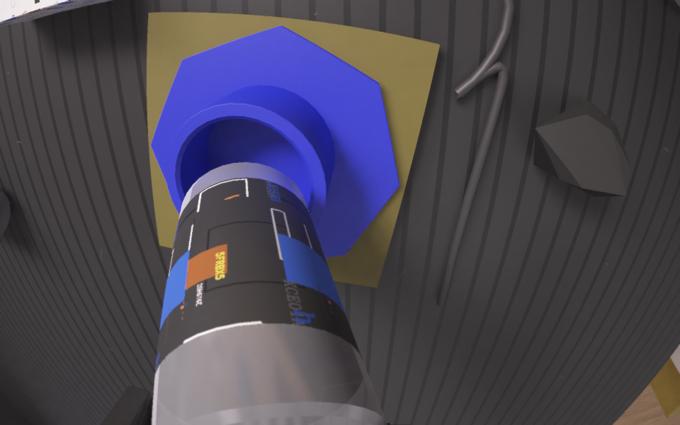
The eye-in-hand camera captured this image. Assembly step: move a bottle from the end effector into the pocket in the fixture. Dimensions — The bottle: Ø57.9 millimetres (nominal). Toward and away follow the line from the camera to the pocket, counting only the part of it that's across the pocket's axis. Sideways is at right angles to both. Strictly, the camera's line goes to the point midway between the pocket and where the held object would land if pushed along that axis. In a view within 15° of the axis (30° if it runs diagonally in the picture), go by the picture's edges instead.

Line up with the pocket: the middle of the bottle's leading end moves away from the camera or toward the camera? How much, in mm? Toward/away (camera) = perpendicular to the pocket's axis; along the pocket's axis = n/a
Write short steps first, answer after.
Leading end at (244, 219), pocket at (240, 188)
Gap along the axis ≈ 14.5 mm
Pushed straight in, it lands at (252, 204)
Its miss has a component of 6.9 px away from the camera
Scale that way ≈ 1.75 px/mm
Offset = 6.9 / 1.75 = 3.9 mm
Final answer: toward, 3.9 mm
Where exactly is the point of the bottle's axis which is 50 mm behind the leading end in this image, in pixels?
(250, 298)
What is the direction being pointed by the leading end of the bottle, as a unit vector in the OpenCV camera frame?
[-0.25, -0.52, 0.82]
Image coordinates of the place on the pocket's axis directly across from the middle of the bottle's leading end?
(230, 202)
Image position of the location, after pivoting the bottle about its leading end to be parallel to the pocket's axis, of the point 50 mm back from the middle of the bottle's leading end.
(203, 294)
